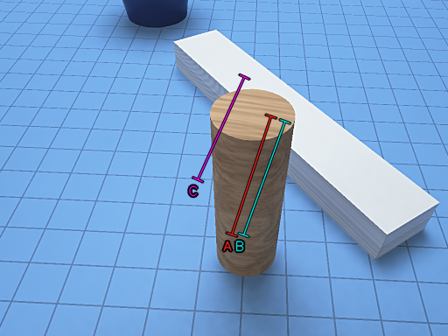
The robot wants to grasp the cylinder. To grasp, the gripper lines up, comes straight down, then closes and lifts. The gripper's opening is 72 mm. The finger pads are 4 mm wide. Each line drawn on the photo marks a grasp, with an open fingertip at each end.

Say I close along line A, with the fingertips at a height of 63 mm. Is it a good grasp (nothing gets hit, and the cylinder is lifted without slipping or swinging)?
Yes.
